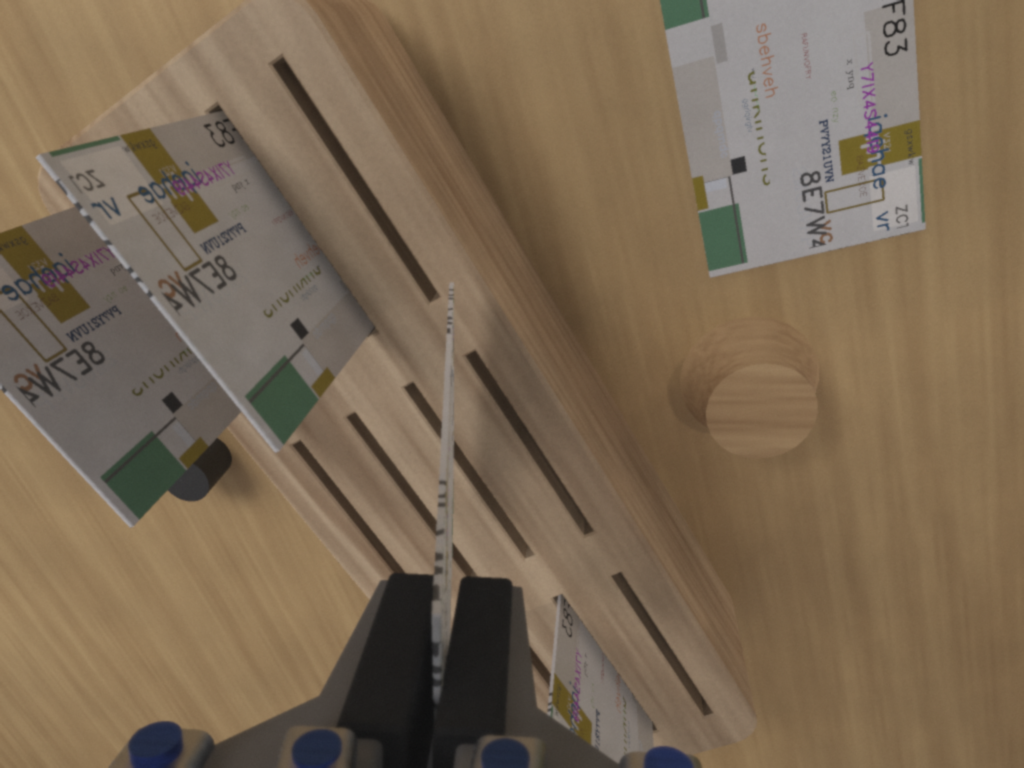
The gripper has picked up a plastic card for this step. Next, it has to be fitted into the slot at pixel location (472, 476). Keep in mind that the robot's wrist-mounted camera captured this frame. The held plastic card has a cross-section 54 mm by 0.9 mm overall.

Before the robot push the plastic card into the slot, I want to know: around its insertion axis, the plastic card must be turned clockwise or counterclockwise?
Counterclockwise

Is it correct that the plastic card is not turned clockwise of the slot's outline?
No

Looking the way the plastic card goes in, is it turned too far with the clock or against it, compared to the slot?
With it

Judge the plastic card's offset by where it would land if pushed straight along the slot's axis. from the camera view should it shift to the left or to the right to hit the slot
to the right

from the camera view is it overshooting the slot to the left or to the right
to the left

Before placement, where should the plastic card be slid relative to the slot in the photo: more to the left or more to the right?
It should be slid more to the right.

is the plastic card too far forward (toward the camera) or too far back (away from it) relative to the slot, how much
too far forward, 24.1 mm

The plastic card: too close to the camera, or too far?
Too close

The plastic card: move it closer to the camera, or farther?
Farther

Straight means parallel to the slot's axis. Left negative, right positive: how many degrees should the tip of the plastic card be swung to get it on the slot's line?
10.7°

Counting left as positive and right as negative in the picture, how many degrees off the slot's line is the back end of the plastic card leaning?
-10.7°
